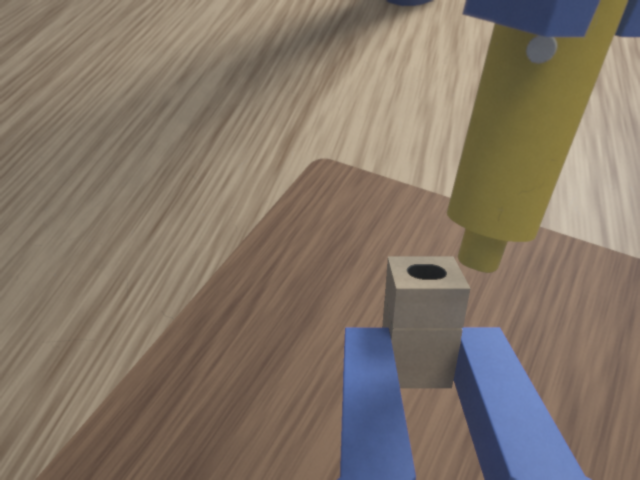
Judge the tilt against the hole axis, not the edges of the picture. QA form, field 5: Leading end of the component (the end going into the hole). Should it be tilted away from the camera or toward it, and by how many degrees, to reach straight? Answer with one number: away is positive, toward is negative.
-4°

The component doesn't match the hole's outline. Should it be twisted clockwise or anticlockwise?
anticlockwise

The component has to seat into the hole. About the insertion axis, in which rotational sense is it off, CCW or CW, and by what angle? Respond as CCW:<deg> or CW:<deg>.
CW:30

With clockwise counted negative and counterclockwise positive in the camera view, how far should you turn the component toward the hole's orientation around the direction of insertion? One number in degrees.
+30°

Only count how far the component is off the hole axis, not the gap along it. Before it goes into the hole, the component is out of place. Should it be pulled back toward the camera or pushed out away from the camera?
Pushed out

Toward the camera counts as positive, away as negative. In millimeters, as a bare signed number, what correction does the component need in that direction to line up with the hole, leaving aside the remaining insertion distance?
-3.9

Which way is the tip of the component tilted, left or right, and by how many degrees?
Left, 5 degrees

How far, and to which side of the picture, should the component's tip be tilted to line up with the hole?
5° to the right

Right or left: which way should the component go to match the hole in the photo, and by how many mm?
Left, 8.1 mm
